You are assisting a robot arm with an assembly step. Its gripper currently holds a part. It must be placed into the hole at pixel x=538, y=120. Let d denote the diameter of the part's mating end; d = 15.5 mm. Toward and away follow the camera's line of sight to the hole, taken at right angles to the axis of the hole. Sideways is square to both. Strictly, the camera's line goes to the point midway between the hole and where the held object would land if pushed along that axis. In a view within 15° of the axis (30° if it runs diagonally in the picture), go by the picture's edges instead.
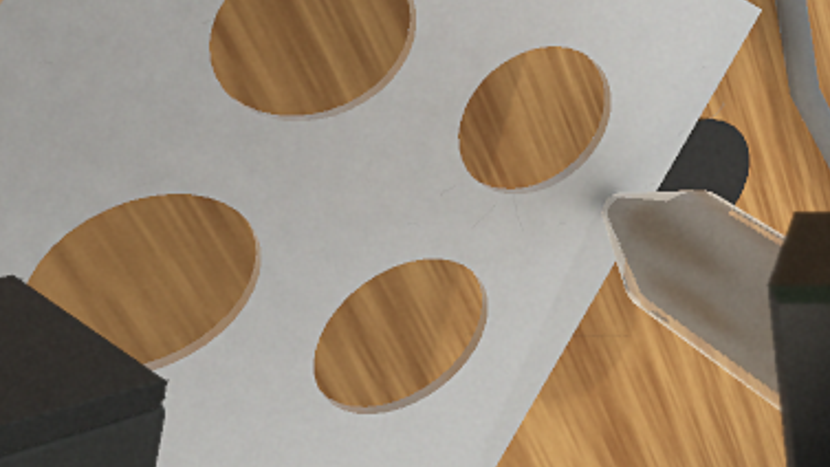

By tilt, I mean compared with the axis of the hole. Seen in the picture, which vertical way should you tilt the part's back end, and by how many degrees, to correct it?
Down, 2°
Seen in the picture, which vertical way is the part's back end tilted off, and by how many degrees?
Up, 2°
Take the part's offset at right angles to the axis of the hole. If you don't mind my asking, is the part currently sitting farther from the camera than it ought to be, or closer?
farther
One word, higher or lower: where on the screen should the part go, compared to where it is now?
higher
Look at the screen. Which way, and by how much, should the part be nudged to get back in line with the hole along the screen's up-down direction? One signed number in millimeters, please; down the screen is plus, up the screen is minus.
-2.9 mm
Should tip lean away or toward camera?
away
